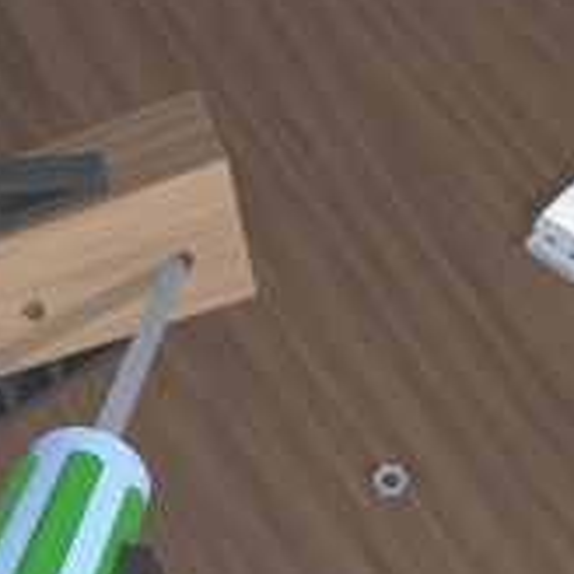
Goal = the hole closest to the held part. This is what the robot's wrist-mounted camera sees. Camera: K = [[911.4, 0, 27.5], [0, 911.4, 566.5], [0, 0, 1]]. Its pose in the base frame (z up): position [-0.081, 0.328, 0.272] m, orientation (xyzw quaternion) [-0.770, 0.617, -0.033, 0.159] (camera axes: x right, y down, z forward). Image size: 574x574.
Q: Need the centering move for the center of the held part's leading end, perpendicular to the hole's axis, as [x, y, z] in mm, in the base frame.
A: [0.7, -1.0, 0.5]

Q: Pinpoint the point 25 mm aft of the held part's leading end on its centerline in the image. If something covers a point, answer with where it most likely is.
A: [151, 328]

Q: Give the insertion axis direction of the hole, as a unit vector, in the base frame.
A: [0.82, 0.25, -0.52]

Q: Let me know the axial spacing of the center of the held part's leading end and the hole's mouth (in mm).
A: 1

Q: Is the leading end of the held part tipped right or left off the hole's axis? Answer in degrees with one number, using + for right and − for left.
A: 18

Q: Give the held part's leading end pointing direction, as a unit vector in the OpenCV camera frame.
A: [0.31, -0.71, 0.63]

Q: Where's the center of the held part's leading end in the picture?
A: [176, 268]

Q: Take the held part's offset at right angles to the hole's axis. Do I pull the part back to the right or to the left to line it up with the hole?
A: right

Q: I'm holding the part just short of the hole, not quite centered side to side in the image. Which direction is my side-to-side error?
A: Leftward.

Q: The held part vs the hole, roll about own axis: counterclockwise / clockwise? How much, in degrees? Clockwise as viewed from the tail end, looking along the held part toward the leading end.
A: Unclear from this view: somewhere between 13 deg clockwise and 25 deg counterclockwise. I'd look again from closer, or from another side.

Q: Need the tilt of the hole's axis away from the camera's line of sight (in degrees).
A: 25

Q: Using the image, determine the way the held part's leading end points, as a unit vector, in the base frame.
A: [0.90, -0.04, -0.44]

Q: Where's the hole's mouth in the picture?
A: [181, 262]

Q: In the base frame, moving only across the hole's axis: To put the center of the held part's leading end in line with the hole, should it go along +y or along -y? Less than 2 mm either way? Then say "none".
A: none

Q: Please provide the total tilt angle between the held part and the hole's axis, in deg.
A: 18
